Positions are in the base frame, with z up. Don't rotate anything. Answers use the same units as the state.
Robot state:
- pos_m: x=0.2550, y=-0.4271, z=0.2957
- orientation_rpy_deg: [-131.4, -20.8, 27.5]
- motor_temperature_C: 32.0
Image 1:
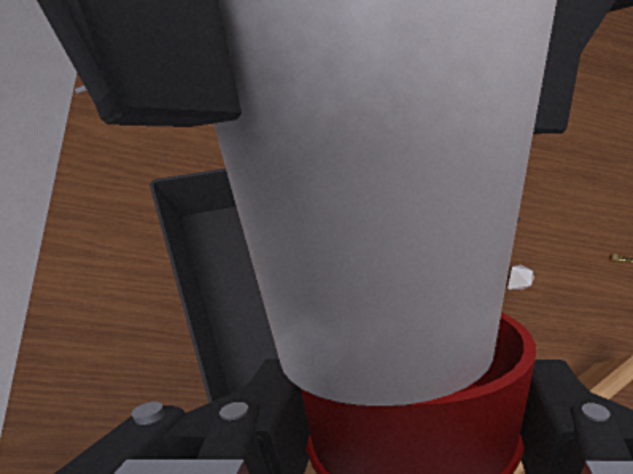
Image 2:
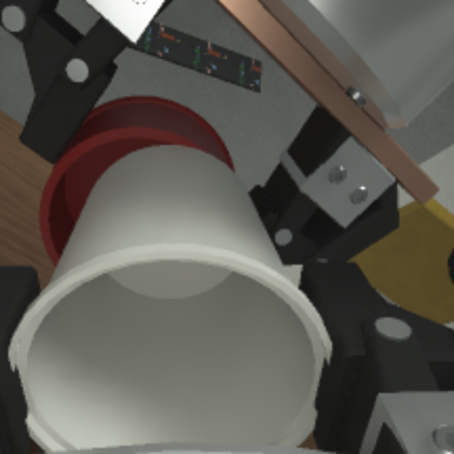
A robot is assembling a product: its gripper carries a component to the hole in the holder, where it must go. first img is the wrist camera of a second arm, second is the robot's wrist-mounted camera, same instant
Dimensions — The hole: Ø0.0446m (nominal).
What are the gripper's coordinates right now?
x=0.2550, y=-0.4271, z=0.2957
